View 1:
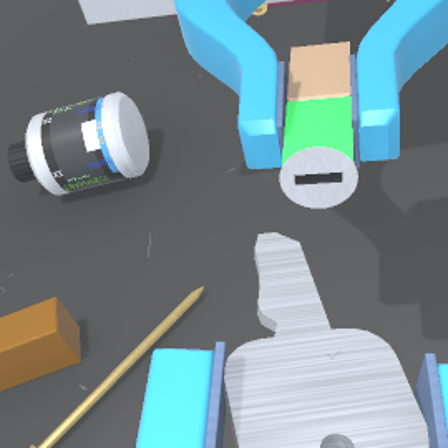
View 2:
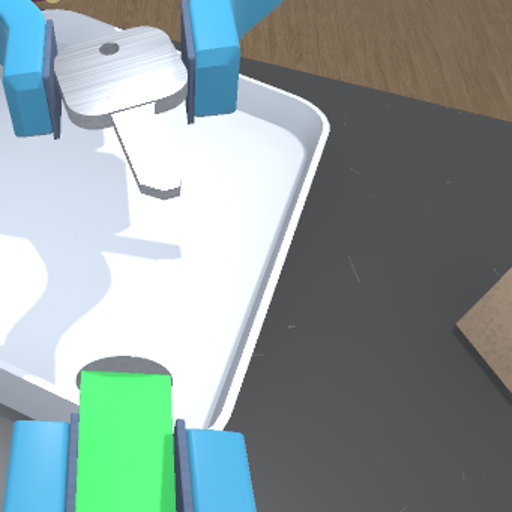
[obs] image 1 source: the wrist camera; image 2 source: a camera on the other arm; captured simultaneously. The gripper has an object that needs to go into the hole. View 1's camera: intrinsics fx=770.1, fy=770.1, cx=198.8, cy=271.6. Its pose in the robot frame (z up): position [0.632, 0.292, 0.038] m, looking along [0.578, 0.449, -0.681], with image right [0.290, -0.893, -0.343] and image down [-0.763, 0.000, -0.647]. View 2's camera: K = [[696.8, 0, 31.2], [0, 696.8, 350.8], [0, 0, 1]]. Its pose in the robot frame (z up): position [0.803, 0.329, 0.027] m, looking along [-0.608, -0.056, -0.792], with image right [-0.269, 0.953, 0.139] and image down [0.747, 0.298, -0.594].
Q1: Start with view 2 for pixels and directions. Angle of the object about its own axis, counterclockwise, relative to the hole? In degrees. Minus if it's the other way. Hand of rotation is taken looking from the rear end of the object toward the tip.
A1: -9
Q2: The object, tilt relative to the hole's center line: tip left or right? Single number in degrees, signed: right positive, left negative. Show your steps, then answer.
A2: Tip at (172, 193)
30 mm back along its center line: (123, 86)
If it were straight, that would be at (166, 81)
The difference has a component of 43.2 px left
At about 5.41 px/mm, that's 43.2 / 5.41 = 8.0 mm
Its rear end leans asin(8.0 / 30) = 15° that way, so its tip points right
=> 15
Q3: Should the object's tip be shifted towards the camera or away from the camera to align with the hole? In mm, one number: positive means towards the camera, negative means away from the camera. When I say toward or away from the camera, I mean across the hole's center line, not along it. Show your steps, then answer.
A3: View 2: tip at (172, 193), hole at (123, 382)
View 1: tip at (266, 238), hole at (318, 178)
Let g be the gap along the axis, d the offset away from view 2's camera, and s the offset to the right in view 2
s ≈ 8.2 mm
In view 2 it looks 31.0 mm out along the axis: 0.85 g - 0.52 d + 0.02 s = 31.0
In view 1 it looks 9.4 mm out along the axis: 0.62 g + 0.79 d - 0.03 s = 9.4
Solving: g = 29.6 mm, d = -11.0 mm
=> -11.0
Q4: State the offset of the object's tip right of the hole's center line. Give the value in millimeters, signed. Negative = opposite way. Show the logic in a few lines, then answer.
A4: Tip at (172, 193), hole at (123, 382)
Gap along the axis ≈ 29.5 mm
Pushed straight in, it lands at (179, 341)
Its miss has a component of 56.3 px right
Scale that way ≈ 6.88 px/mm
Offset = 56.3 / 6.88 = 8.2 mm
=> 8.2
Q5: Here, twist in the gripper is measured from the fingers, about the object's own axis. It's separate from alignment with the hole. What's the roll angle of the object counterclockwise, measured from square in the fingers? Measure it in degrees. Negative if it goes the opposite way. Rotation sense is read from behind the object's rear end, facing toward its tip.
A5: 0
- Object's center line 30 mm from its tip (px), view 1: (315, 389)
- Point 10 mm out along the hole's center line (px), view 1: (317, 212)
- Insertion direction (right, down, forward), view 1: [0.12, -0.71, 0.70]
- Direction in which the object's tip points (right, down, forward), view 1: [-0.15, -0.68, 0.72]
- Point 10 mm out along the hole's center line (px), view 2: (124, 330)
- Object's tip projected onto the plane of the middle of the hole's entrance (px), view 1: (276, 130)
